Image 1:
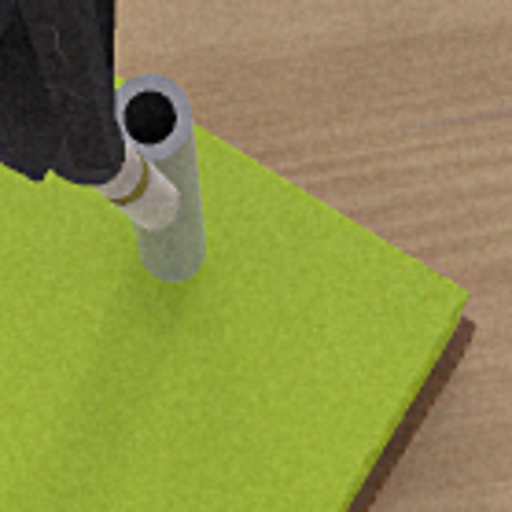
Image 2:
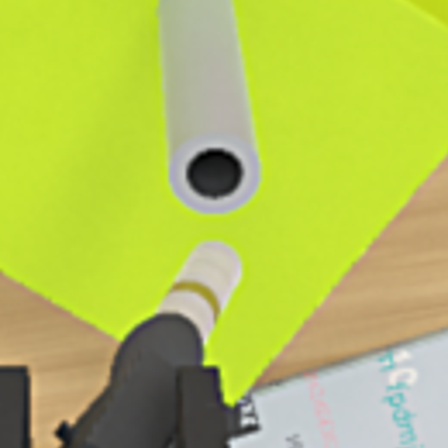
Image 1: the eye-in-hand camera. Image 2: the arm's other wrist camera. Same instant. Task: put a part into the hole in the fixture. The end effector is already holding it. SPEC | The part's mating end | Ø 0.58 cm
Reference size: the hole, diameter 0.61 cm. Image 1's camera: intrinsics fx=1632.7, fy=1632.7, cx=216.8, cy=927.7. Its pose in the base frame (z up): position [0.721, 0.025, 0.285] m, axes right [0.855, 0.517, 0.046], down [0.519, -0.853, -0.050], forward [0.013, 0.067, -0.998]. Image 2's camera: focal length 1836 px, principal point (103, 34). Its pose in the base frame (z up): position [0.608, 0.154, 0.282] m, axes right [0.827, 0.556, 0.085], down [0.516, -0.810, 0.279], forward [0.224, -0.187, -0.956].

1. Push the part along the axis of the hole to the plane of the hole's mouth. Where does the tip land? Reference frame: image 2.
(216, 258)
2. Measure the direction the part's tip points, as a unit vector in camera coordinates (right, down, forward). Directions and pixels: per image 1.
[0.36, -0.08, 0.93]
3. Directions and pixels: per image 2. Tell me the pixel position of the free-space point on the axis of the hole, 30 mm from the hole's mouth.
(233, 329)
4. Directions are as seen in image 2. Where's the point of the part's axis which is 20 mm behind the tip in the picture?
(161, 360)
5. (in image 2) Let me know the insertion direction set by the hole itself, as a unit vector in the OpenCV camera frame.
[0.00, -0.40, 0.92]
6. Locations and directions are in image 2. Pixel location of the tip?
(217, 262)
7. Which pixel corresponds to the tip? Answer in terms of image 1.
(157, 205)
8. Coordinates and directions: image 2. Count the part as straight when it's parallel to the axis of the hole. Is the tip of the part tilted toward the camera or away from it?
away
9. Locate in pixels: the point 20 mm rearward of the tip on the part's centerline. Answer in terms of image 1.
(82, 141)
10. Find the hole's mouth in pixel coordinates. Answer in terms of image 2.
(214, 173)
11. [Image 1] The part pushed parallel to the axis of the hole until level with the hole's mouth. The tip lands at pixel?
(158, 208)
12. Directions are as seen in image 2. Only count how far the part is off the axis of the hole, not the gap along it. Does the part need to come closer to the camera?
Yes.
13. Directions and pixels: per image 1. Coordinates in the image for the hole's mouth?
(149, 117)
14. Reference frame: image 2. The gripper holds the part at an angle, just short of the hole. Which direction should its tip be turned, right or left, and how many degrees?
Left, 19 degrees
